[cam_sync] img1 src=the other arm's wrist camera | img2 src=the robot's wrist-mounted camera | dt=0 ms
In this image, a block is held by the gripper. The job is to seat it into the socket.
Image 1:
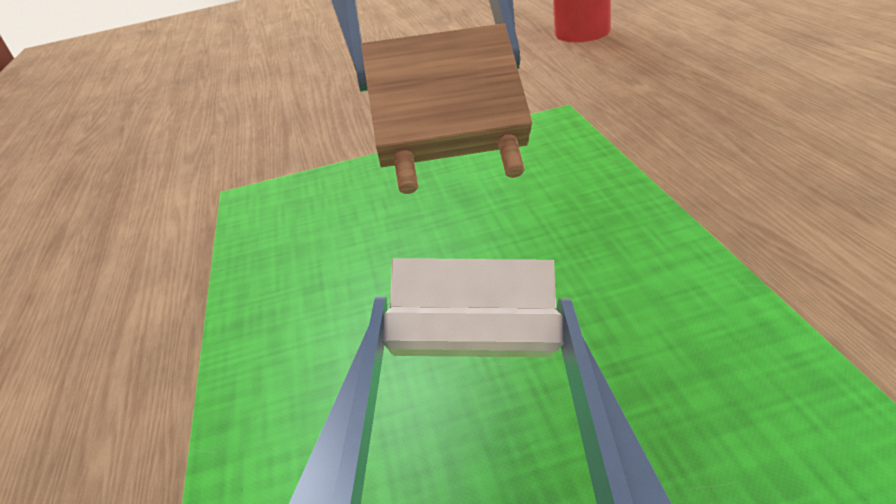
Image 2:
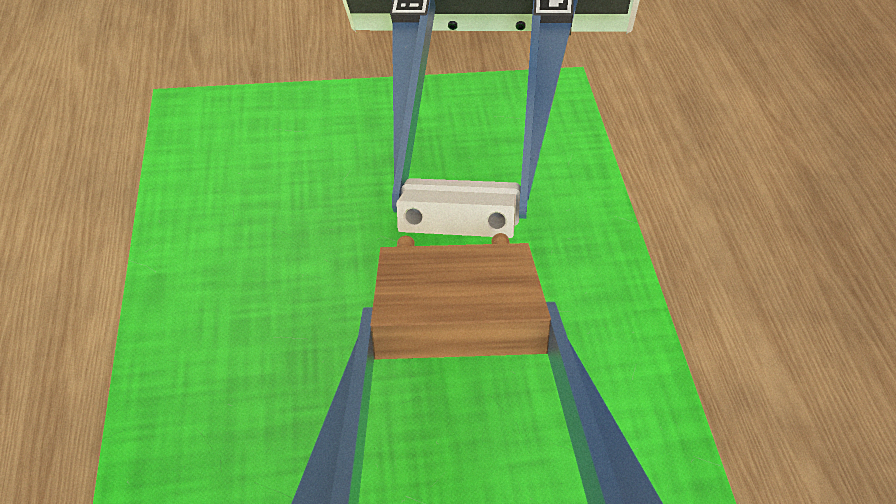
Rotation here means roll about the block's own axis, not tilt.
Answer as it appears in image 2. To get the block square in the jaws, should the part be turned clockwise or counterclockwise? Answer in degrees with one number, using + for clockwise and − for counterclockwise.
0
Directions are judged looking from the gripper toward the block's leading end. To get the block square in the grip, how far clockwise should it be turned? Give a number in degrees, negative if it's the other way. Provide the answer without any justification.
0
